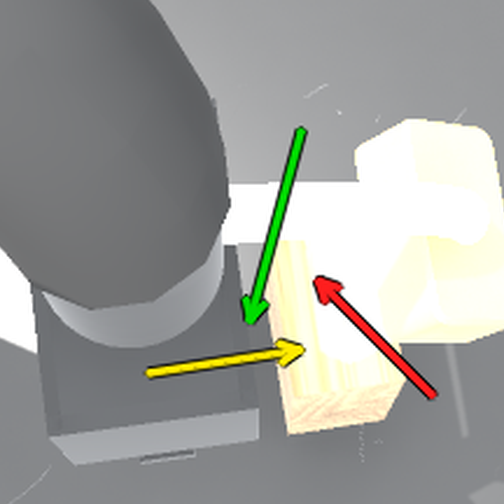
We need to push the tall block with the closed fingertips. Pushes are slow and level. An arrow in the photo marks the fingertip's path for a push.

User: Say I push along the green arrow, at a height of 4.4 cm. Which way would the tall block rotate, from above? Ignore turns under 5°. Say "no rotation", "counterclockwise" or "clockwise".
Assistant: counterclockwise
